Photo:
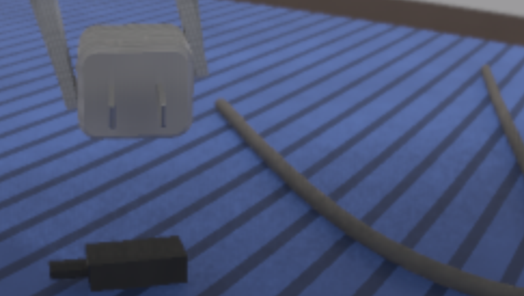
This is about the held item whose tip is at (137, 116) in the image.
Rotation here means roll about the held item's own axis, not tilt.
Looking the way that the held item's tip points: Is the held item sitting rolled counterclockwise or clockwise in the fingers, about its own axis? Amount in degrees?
Counterclockwise, 12 degrees
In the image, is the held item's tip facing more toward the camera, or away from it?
Toward
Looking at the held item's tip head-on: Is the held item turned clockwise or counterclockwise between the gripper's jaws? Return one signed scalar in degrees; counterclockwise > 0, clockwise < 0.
-12
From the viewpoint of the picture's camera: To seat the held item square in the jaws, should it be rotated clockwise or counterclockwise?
Counterclockwise
